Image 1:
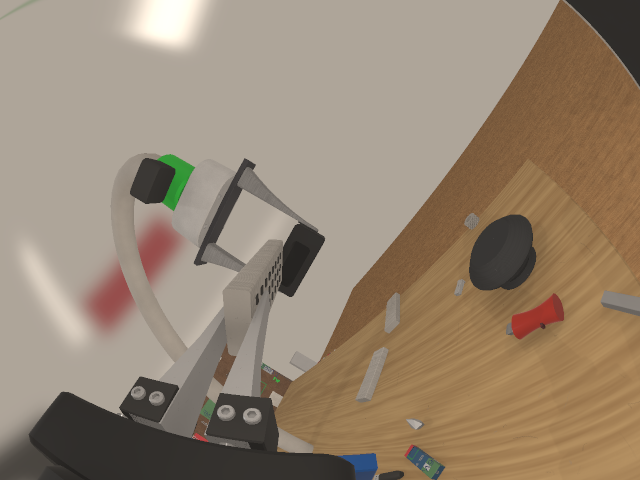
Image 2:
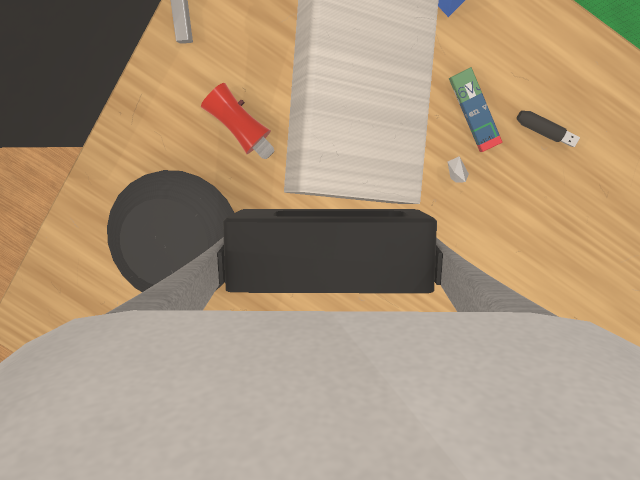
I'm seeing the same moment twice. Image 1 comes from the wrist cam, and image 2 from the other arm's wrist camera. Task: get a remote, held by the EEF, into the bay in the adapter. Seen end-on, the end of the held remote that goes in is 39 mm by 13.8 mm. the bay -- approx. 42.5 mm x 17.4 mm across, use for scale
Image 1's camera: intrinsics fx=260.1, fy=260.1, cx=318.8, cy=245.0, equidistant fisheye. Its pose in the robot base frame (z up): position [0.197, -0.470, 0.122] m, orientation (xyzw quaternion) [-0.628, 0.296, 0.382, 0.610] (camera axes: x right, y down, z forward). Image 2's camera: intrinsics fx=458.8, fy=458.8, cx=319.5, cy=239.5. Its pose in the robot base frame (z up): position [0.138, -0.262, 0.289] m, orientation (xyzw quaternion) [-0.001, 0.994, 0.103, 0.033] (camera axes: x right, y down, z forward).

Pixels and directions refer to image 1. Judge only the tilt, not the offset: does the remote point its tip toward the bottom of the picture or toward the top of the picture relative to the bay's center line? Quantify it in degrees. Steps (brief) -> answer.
Tip at [274, 260]
50 mm back along its center line: [263, 280]
If it were straight, that would be at [258, 272]
The difference has a component of 8.6 px toward the bottom of the picture
At about 1.37 px/mm, that's 8.6 / 1.37 = 6.3 mm
Its rear end leans asin(6.3 / 50) = 7° that way, so its tip points toward the top of the picture
Answer: 7° up

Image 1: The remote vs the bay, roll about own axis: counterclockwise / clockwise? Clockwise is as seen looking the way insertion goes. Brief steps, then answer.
Across its tip, its midline runs from [267, 260] to [282, 261]
Matched to the bay, that would run from [268, 257] to [281, 264]
So it's rolled about 25° counterclockwise
Answer: counterclockwise

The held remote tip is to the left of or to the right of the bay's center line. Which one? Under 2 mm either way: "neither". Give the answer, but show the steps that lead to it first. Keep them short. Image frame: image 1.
Tip at [274, 260], bay at [291, 264]
Gap along the axis ≈ 5.9 mm
Pushed straight in, it lands at [276, 259]
Its miss has a component of 15.4 px left
Scale that way ≈ 1.07 px/mm
Offset = 15.4 / 1.07 = 14.4 mm
Answer: left

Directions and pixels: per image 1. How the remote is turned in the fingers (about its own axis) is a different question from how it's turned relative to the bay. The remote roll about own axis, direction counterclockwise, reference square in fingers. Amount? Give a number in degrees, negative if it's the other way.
-4

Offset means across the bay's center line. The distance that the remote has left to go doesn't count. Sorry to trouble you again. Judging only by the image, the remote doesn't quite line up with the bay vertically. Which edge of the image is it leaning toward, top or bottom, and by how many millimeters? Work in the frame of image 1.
Top, 4.1 mm

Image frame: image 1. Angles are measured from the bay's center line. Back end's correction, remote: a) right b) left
b
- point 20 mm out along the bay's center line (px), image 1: [287, 268]
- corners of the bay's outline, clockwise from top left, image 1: [294, 239], [311, 249], [289, 288], [272, 279]
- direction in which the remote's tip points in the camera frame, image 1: [0.00, -0.23, 0.97]
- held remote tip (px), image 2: [353, 198]
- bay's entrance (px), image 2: [339, 213]
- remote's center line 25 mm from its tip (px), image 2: [360, 110]
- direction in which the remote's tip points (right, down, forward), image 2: [-0.08, 1.00, 0.05]
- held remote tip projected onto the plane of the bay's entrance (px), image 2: [353, 218]

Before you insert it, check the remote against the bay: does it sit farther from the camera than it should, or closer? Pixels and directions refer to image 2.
Closer

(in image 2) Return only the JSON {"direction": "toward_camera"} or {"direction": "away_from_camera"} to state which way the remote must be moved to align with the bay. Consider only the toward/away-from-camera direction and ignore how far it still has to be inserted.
{"direction": "away_from_camera"}
